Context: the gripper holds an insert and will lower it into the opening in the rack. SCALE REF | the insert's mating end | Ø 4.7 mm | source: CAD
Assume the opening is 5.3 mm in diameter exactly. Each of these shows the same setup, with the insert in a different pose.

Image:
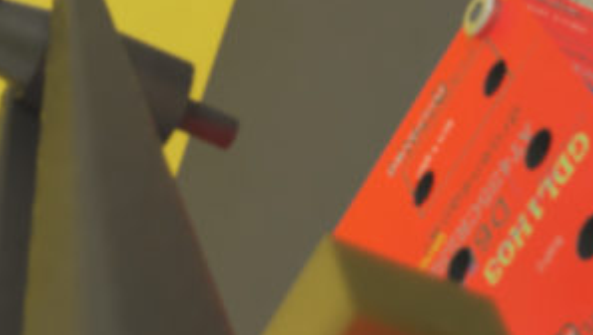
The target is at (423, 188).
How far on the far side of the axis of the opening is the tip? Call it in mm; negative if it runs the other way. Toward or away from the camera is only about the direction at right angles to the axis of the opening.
-1

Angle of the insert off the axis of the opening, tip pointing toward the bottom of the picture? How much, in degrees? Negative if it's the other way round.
+0.8

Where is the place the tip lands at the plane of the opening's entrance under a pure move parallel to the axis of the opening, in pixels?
(416, 211)

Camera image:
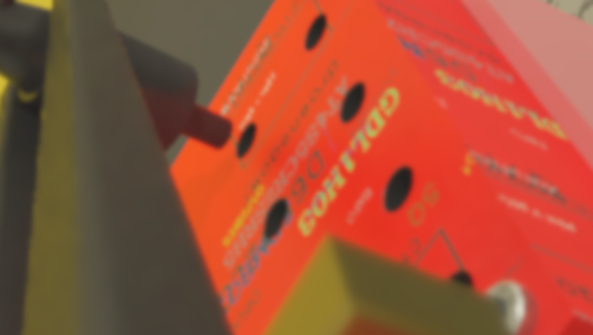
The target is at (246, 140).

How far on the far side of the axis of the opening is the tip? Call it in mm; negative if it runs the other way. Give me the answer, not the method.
-1

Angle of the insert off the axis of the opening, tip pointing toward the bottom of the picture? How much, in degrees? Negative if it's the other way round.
+1.5

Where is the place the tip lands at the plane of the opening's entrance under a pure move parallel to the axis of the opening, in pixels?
(247, 145)

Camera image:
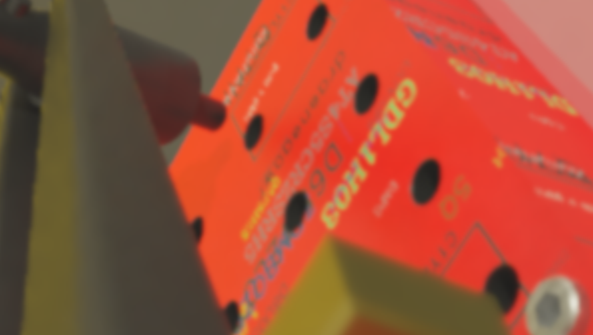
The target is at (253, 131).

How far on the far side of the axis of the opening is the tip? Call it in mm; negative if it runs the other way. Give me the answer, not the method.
+3

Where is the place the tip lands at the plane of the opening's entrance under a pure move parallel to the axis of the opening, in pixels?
(245, 126)

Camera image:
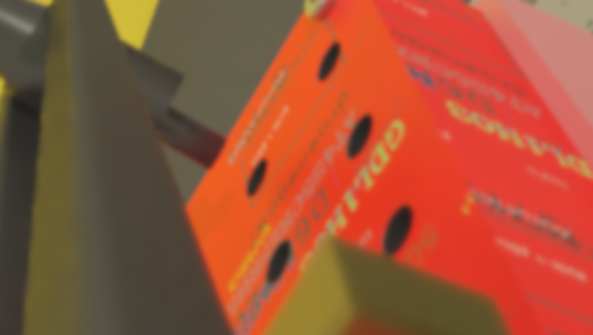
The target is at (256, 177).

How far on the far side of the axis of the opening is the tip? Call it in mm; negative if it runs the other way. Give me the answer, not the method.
+1

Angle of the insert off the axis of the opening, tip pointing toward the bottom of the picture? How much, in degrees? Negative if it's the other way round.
+6.8

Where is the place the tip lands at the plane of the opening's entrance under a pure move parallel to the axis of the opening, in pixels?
(255, 170)

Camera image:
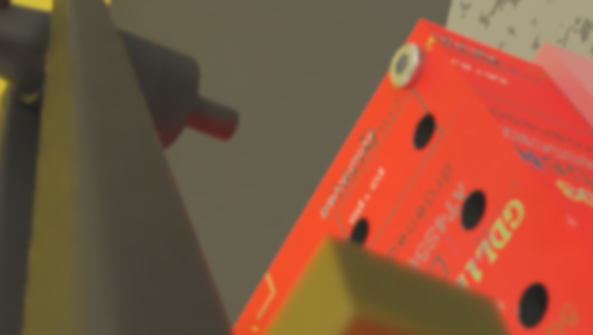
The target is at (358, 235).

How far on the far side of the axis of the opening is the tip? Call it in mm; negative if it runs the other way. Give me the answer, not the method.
-4

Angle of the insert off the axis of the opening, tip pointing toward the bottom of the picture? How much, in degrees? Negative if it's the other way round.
+1.2

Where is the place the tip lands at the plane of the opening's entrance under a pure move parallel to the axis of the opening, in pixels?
(390, 182)

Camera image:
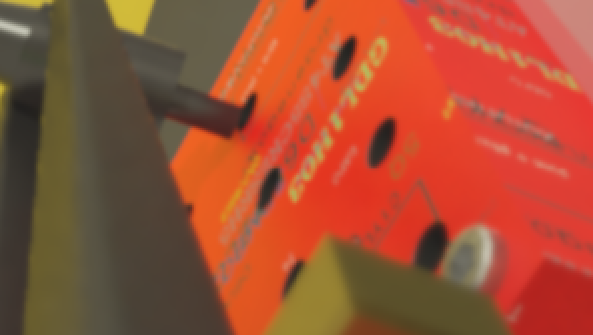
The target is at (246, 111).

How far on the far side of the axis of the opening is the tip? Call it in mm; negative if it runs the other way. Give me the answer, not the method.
0

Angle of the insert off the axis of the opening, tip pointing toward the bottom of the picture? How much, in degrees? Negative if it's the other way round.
-2.5

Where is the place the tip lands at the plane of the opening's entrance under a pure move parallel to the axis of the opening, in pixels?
(240, 125)

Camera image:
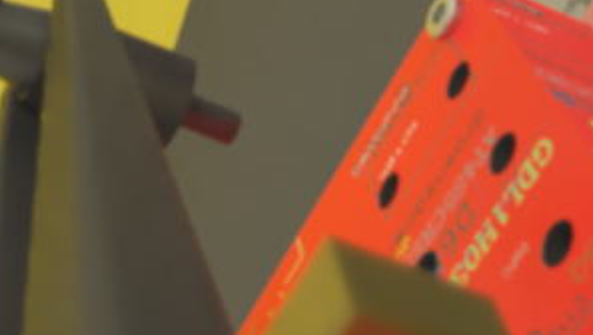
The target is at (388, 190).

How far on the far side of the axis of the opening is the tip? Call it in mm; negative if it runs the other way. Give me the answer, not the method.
0

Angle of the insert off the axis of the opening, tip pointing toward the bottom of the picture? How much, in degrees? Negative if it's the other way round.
0.0

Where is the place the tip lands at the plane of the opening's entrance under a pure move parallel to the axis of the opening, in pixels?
(388, 190)

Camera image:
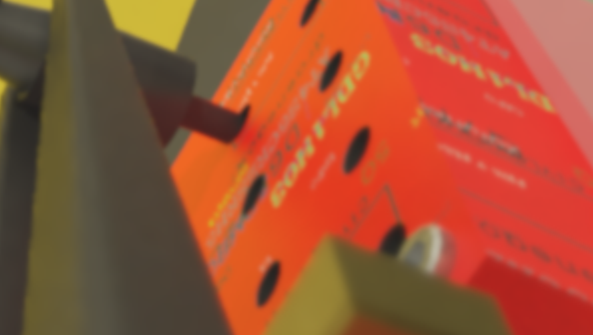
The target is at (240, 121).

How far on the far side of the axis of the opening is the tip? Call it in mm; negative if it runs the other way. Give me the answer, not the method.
0

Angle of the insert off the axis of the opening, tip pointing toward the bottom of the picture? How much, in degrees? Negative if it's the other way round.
-3.1

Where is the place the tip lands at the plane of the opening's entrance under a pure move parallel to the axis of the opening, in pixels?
(235, 130)
